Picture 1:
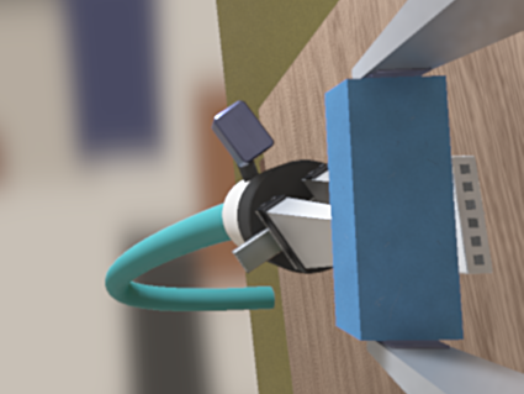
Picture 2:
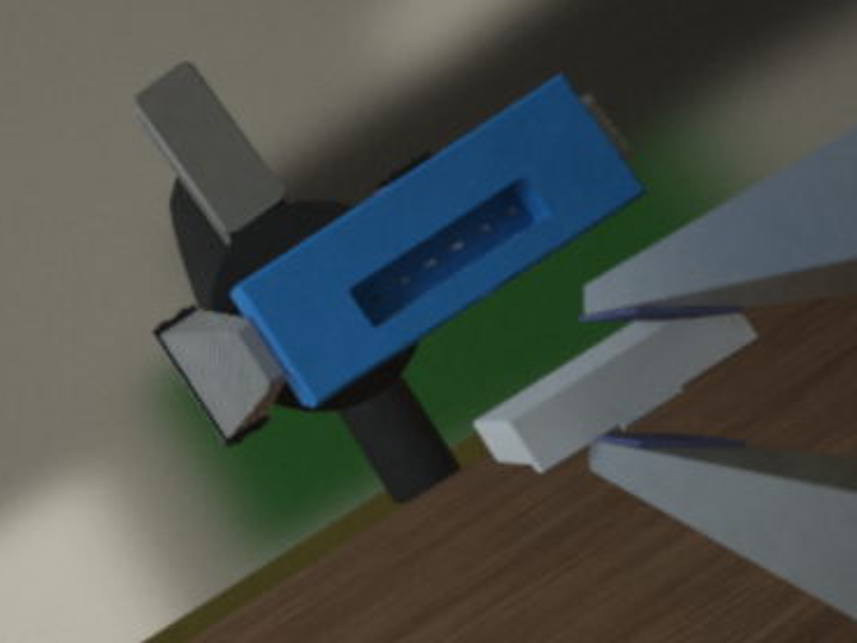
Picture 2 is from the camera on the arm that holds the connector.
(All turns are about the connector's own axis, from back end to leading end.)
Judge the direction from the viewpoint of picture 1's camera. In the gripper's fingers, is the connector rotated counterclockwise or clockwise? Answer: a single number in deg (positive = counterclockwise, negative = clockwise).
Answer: -31

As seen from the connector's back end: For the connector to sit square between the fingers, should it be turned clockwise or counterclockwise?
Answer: Clockwise

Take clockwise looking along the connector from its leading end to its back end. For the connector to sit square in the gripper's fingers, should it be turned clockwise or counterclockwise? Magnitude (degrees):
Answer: 31° counterclockwise
